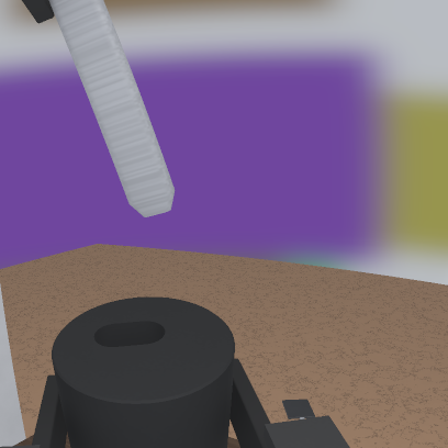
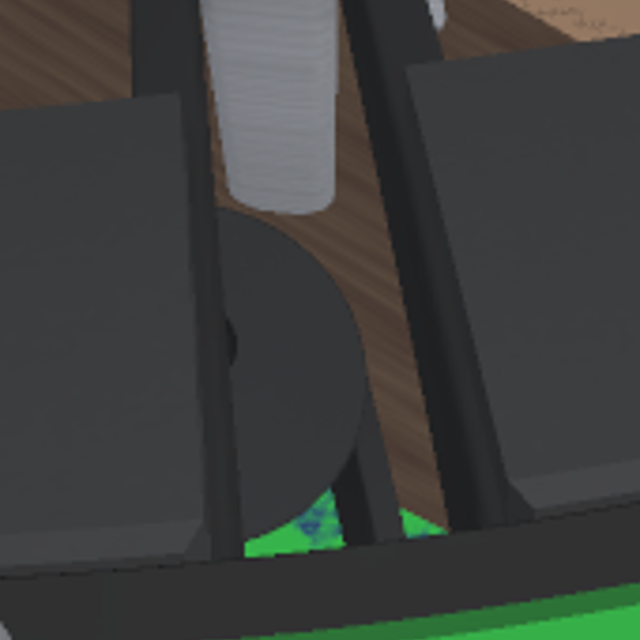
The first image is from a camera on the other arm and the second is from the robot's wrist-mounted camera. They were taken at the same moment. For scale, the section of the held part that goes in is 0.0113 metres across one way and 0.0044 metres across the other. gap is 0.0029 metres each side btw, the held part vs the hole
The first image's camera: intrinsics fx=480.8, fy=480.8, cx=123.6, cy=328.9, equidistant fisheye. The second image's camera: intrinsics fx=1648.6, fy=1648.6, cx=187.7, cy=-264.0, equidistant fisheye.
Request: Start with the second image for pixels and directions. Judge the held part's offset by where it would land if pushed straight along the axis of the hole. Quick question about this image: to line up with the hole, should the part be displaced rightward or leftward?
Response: It should be displaced leftward.
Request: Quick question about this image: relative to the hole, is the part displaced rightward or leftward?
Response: It's displaced rightward.
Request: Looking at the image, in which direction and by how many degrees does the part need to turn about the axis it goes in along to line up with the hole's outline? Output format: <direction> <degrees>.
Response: counterclockwise 18
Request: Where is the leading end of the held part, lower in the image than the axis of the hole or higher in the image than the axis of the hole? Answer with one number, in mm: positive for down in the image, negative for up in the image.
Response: -11
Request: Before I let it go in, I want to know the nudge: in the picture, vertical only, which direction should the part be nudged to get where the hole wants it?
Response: Down
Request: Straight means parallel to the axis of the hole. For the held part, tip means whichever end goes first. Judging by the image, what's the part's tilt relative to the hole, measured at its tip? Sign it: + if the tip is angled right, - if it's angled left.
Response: 16°
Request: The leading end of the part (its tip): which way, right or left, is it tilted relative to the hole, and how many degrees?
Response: Right, 16°
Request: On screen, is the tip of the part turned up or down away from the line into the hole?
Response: down
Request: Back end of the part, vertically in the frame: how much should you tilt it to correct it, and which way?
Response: 4°, down
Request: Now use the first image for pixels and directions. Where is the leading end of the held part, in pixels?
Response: (157, 212)
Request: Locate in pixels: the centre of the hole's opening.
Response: (129, 333)
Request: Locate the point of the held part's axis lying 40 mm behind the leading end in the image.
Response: (96, 50)
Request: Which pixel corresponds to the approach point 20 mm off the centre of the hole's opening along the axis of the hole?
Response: (122, 257)
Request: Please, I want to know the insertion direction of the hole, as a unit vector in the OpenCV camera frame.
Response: [0.08, 0.84, 0.54]
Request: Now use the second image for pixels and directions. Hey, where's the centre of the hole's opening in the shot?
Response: (167, 346)
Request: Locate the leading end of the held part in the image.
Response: (282, 201)
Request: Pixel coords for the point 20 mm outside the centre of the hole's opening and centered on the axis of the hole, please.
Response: (204, 310)
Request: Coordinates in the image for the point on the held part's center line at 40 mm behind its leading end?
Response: (271, 43)
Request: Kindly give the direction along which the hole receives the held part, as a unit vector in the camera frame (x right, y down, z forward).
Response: [-0.21, 0.53, 0.82]
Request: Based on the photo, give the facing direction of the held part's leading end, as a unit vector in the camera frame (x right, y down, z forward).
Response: [0.07, 0.59, 0.80]
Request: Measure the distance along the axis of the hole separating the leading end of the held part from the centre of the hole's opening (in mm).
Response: 26 mm
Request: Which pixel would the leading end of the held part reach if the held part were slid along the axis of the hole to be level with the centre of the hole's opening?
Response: (227, 260)
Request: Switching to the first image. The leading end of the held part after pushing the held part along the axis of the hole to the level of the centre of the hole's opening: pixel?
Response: (162, 309)
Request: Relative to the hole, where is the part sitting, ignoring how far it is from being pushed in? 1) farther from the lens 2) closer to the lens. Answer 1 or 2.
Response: 1
